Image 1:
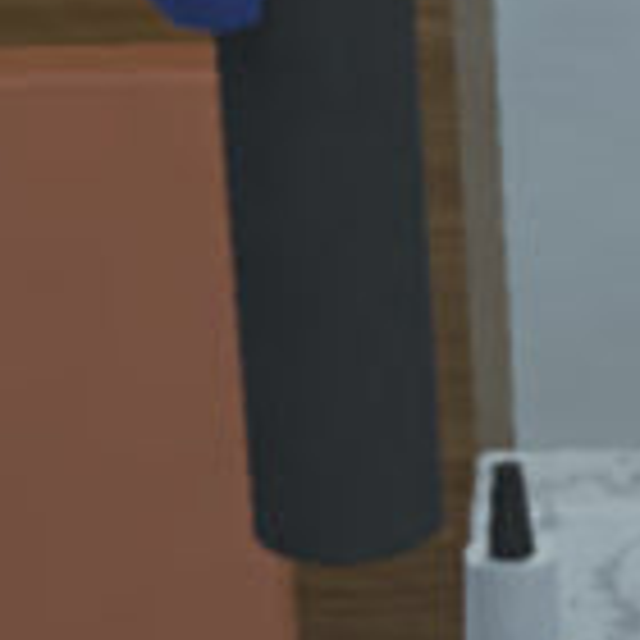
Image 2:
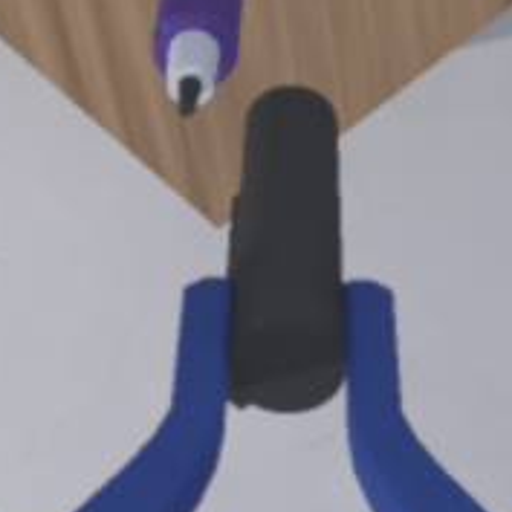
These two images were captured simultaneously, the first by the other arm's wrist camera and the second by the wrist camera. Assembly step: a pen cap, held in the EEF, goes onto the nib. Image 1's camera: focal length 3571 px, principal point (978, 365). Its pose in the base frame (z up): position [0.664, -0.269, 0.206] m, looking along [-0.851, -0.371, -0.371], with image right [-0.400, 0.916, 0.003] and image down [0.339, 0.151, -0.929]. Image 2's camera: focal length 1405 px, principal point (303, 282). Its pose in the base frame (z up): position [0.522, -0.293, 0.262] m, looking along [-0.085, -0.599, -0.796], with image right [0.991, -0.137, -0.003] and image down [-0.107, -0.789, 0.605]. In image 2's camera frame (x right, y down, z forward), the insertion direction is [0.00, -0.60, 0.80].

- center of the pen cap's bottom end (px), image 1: (349, 528)
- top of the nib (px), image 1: (507, 465)
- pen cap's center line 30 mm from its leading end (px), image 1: (314, 20)
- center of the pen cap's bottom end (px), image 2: (291, 124)
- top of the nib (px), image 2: (186, 110)
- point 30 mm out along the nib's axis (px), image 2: (165, 265)
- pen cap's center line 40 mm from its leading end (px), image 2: (287, 346)
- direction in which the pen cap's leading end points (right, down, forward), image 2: [0.00, -0.60, 0.80]
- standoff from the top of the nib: 0.1 mm
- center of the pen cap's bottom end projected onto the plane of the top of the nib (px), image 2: (291, 124)
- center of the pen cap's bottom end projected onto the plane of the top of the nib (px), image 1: (349, 530)
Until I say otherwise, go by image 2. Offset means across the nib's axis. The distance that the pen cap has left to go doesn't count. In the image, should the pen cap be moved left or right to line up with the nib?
Left
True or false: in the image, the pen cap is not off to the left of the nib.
True
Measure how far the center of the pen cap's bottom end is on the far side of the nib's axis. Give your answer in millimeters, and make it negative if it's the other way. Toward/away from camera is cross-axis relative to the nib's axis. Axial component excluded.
0.7
